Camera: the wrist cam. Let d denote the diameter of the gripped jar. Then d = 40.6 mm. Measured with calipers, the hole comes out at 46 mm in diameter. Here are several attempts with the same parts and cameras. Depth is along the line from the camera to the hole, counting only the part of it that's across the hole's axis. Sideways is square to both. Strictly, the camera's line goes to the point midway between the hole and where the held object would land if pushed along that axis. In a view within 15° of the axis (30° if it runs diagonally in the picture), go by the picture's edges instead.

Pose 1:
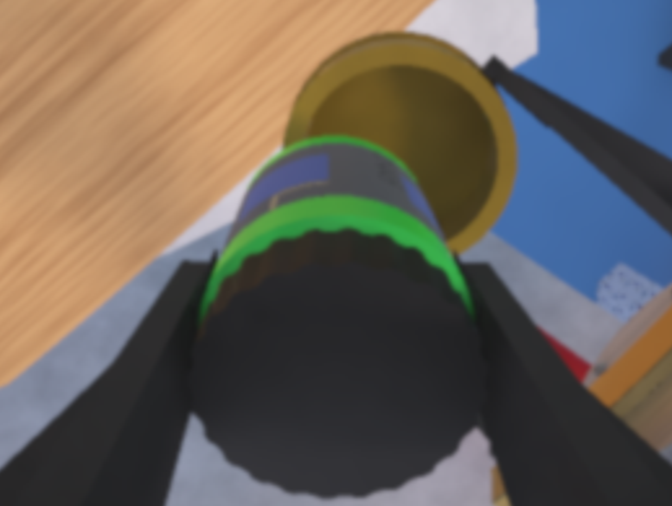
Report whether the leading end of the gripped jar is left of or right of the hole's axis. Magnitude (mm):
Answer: left, 13 mm

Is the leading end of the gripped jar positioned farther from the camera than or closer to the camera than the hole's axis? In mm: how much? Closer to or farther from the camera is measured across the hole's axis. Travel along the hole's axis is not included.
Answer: farther, 12 mm

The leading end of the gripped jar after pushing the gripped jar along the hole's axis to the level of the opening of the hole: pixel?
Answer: [337, 206]

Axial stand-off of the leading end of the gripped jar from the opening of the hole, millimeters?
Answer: 12 mm

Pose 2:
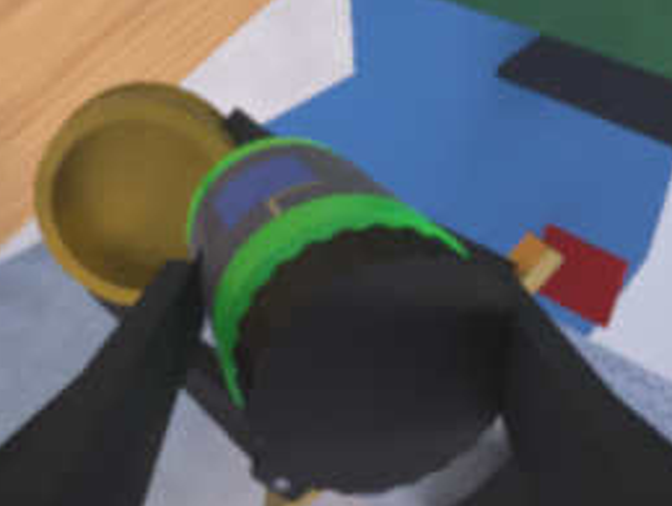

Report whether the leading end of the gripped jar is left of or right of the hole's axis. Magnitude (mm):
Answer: right, 33 mm

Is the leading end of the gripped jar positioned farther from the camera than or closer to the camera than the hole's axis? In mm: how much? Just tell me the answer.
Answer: closer, 9 mm

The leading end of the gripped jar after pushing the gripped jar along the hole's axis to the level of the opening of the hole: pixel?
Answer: [274, 195]

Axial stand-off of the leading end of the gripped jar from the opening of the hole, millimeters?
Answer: 22 mm

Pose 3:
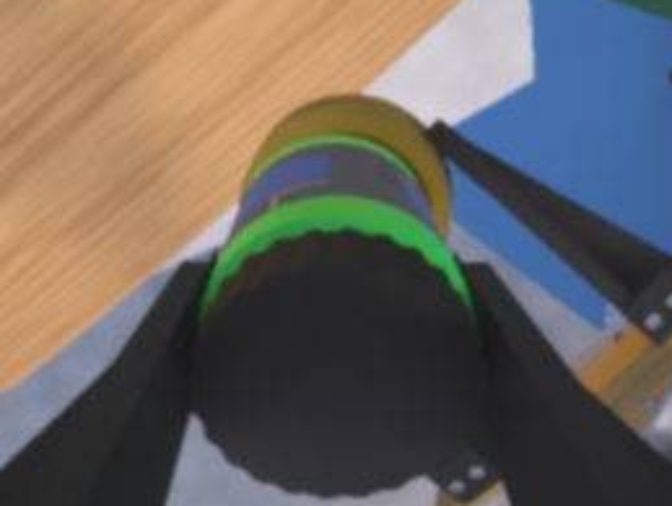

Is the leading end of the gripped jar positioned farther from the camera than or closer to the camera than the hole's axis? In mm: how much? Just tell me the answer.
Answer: closer, 7 mm

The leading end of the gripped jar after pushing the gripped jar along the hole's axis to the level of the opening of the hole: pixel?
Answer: [344, 190]

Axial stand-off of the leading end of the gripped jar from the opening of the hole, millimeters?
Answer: 26 mm

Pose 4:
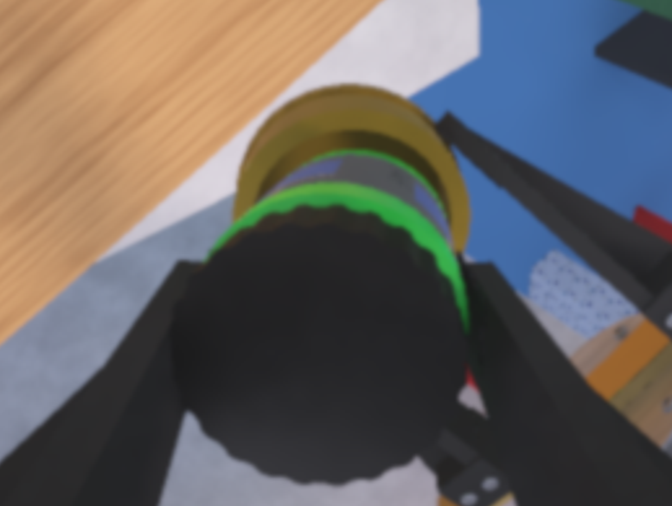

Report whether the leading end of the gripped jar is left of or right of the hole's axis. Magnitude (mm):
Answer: 0 mm

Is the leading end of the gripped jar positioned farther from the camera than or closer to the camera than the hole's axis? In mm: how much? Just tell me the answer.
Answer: 0 mm

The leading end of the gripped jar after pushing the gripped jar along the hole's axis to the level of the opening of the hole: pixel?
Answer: [353, 226]

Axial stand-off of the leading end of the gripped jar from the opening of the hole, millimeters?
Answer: 7 mm

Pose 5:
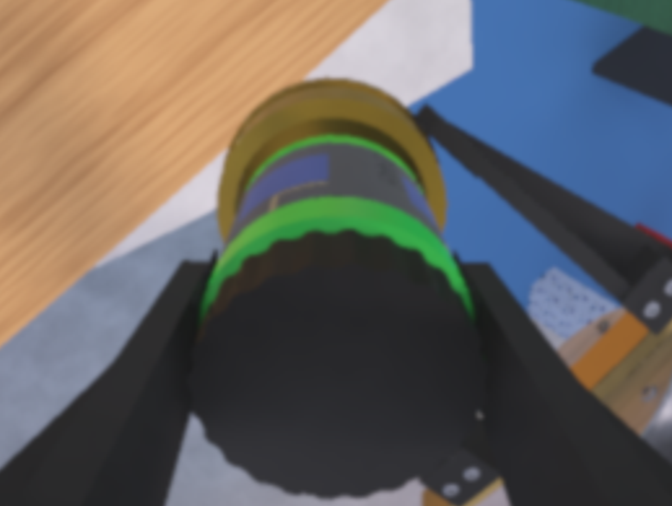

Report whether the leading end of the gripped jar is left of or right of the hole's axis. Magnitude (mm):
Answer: 0 mm

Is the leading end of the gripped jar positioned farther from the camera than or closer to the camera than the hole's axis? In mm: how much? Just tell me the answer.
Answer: closer, 2 mm

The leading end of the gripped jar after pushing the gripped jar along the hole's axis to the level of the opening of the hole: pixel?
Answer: [332, 203]

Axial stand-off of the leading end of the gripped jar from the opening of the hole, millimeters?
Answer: 13 mm

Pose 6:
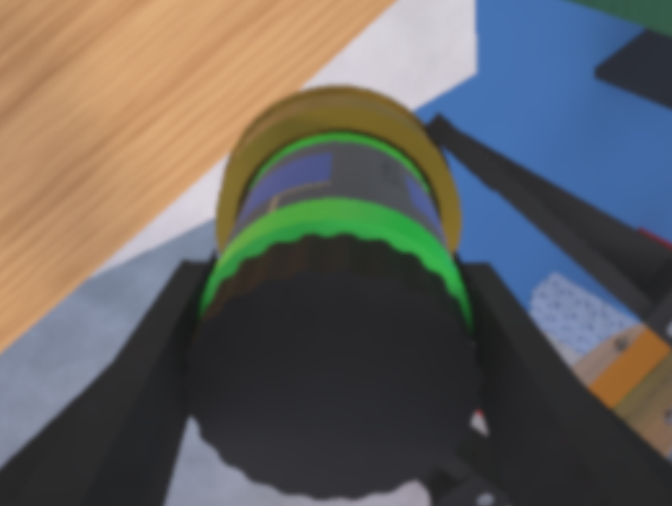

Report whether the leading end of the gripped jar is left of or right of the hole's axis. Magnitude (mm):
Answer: 0 mm

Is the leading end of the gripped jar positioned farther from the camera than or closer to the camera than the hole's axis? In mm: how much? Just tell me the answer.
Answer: closer, 3 mm

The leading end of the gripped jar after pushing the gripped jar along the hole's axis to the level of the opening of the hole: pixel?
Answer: [338, 217]

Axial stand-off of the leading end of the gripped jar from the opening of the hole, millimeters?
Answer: 2 mm

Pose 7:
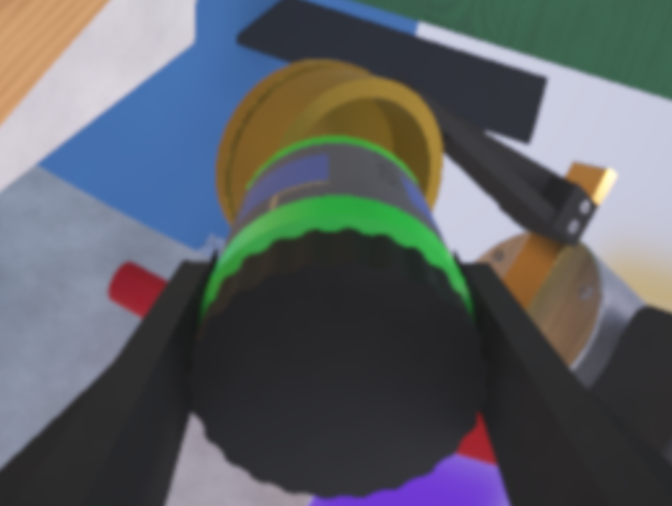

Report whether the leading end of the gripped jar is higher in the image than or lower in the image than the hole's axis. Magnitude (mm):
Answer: lower, 11 mm

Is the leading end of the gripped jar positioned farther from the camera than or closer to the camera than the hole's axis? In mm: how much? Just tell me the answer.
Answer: closer, 15 mm

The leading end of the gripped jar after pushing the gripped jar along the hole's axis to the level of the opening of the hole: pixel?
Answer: [298, 202]

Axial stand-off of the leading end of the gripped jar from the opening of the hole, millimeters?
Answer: 15 mm

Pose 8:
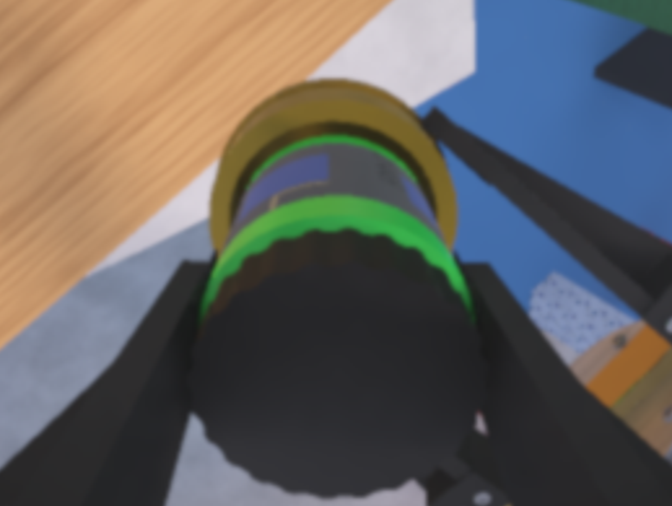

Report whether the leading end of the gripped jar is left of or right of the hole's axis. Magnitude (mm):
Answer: 0 mm

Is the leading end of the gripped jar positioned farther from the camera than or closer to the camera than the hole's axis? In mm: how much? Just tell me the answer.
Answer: 0 mm

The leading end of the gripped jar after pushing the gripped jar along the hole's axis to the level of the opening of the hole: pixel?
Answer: [333, 222]

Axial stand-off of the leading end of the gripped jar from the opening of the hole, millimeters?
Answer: 1 mm
